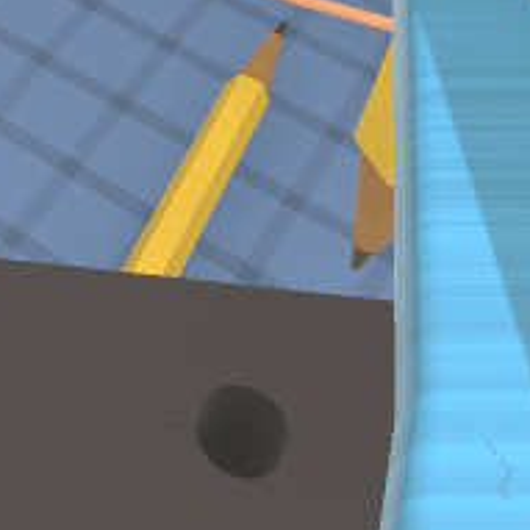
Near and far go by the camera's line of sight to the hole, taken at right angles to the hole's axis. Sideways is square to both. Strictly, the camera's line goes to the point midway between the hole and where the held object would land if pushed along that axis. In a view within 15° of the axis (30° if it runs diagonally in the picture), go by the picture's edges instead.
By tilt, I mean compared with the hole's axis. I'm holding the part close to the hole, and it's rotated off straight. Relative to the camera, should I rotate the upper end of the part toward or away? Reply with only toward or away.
away

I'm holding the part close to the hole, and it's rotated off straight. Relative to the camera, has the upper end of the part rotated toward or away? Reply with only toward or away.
toward

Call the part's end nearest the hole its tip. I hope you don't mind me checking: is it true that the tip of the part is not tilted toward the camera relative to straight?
Yes

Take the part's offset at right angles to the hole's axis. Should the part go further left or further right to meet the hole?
left

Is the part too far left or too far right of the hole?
right
